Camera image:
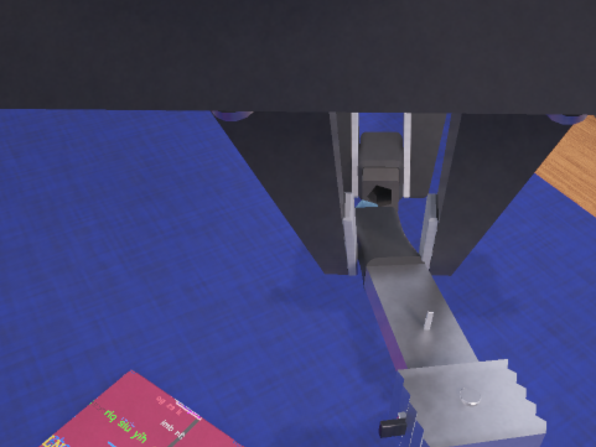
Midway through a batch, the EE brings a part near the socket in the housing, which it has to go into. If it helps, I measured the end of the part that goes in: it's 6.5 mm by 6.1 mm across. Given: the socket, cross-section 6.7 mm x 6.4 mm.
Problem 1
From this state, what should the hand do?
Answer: Swing the part's rear end 15° left, pivoting on its tip. Roll it 6° counterclockwise, as seen from its rear end. Move the part 4 mm right and 1 mm farther from the camera. Then guide it straight in.
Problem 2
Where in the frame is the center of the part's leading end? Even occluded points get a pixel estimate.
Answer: [364, 210]
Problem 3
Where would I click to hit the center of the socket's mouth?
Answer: [380, 196]
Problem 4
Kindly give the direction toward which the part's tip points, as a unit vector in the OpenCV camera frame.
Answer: [-0.24, -0.61, 0.76]
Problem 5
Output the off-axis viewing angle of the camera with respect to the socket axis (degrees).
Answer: 29°
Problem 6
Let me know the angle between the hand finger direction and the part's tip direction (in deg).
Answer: 62°
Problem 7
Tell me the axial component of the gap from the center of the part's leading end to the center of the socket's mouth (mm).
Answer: 9 mm
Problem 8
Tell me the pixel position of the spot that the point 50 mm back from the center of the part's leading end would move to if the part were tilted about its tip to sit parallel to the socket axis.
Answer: [356, 354]
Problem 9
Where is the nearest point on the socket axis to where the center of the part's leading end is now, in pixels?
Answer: [380, 214]
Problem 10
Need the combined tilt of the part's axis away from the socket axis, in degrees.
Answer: 15°
